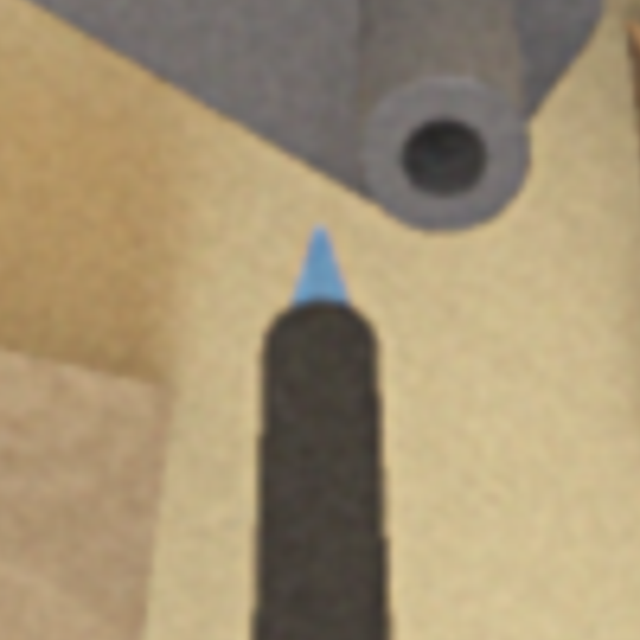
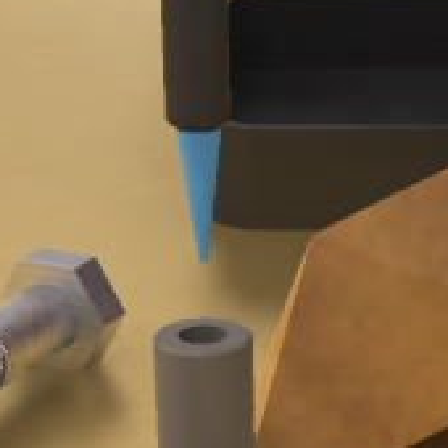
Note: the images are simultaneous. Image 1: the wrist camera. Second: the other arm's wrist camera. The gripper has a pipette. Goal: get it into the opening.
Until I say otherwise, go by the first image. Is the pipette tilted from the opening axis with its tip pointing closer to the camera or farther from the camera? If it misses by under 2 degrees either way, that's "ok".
ok
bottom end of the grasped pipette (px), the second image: (203, 260)
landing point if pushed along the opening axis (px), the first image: (323, 156)
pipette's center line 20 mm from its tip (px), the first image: (320, 375)
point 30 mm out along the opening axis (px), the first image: (455, 356)
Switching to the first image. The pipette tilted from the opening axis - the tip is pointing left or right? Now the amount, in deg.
1 degree left
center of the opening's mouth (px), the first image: (444, 158)
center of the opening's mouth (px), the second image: (202, 334)
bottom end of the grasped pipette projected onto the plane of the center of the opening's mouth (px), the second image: (206, 360)
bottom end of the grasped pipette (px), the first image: (320, 233)
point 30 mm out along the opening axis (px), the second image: (194, 96)
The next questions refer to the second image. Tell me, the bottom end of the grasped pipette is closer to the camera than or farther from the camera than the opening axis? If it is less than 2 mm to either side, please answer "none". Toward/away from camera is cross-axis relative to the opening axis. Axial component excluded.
closer
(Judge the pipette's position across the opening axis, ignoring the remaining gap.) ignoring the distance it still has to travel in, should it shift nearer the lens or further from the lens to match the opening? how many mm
further from the lens, 9 mm
